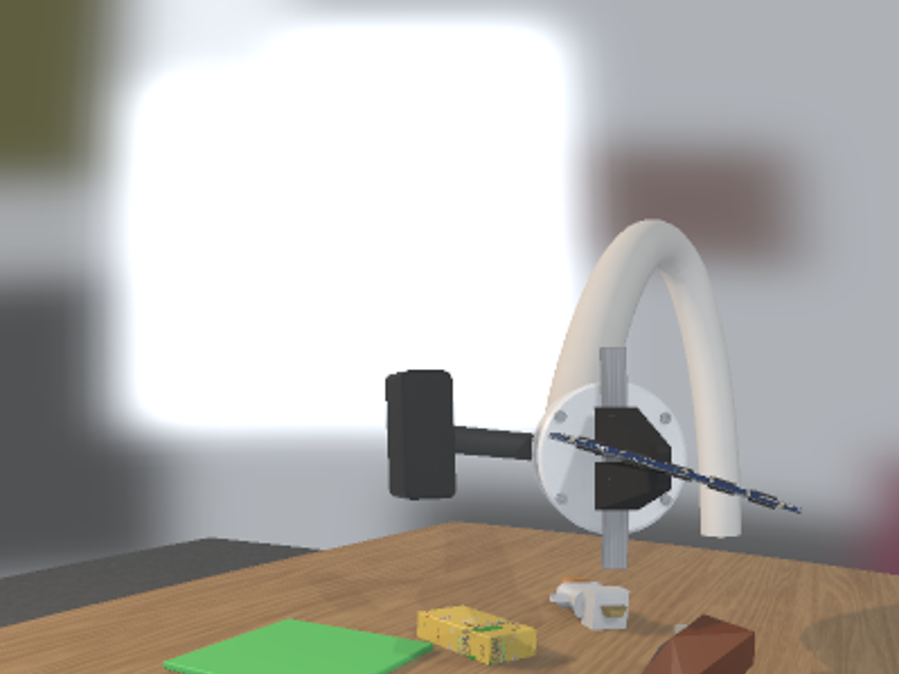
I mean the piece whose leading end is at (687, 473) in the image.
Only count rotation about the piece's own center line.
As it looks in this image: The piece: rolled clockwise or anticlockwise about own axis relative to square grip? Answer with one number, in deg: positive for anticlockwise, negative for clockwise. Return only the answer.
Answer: -15

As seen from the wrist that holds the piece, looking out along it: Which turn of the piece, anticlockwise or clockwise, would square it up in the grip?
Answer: clockwise

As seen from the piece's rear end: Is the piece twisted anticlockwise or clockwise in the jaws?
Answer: anticlockwise
